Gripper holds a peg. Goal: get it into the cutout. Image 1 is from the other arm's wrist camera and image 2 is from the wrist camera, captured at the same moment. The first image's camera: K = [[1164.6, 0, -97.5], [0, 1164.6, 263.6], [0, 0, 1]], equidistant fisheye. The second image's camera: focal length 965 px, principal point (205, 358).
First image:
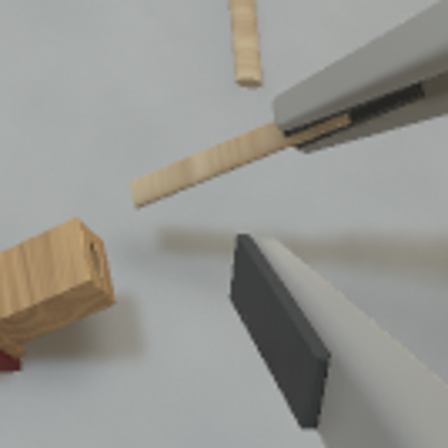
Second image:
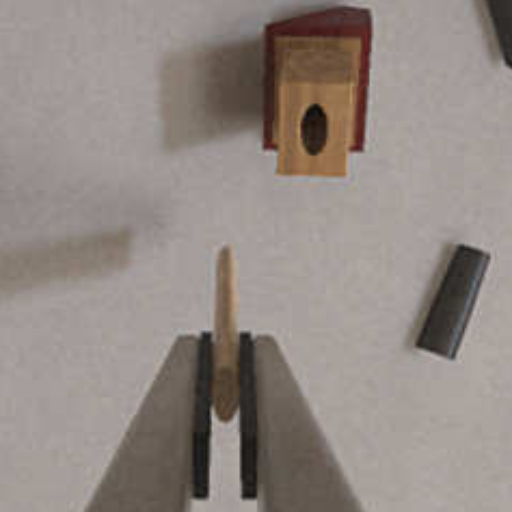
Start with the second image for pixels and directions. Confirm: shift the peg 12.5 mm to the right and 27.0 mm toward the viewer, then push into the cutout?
No. Tilt the peg's rear end 4 degrees to the left and 8 degrees away from the viewer, pivoting on its leading end. Then make that move, and push it straight in.
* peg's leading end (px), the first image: (135, 194)
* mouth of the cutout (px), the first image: (97, 259)
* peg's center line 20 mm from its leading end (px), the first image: (202, 166)
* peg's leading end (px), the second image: (226, 267)
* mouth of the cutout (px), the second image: (313, 130)
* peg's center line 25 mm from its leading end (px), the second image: (226, 310)
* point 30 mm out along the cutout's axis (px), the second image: (311, 184)
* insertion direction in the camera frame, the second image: [0.11, -0.49, 0.86]
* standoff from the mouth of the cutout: 7.3 mm
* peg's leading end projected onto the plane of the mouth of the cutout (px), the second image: (229, 252)
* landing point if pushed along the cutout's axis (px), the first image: (110, 206)

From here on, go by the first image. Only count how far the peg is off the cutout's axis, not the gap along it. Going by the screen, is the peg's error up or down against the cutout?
The error is up on the screen.

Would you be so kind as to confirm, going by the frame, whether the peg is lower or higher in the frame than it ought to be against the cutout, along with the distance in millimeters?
Higher, 10.6 mm
